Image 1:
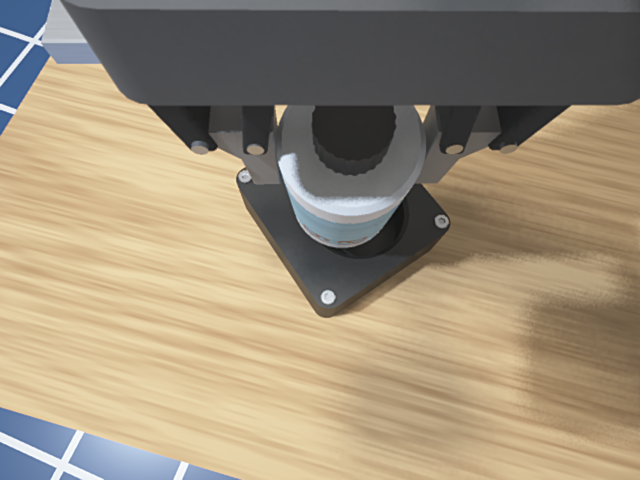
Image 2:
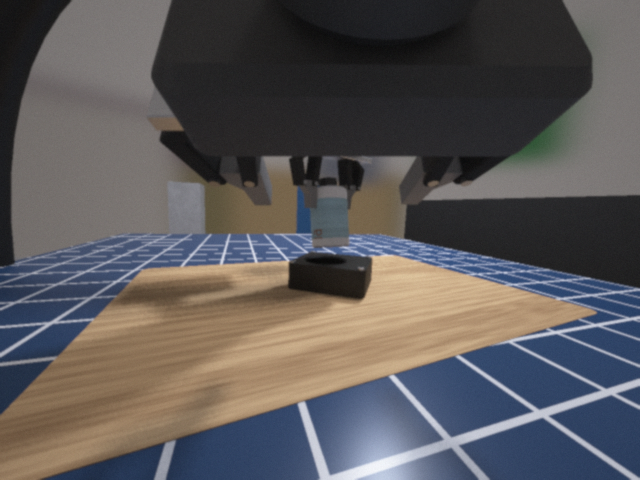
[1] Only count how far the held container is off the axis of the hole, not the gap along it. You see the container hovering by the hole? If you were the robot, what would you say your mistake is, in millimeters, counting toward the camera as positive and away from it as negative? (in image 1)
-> +3.4 mm

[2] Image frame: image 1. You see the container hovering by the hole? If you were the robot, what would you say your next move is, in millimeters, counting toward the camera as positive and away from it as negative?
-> -3.4 mm

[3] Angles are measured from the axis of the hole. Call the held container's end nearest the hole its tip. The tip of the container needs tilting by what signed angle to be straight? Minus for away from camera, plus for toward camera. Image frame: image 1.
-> +11°

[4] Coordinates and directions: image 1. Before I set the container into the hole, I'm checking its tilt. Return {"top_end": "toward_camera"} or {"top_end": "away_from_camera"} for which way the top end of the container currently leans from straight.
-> {"top_end": "toward_camera"}

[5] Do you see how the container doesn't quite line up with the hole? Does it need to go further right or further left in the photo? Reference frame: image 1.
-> It needs to go further right.

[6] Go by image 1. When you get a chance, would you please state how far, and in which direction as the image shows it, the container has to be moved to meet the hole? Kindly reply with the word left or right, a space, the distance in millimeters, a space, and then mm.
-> right 8.3 mm

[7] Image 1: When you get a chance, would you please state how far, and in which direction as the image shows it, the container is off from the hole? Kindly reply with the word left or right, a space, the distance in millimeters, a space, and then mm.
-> left 8.3 mm
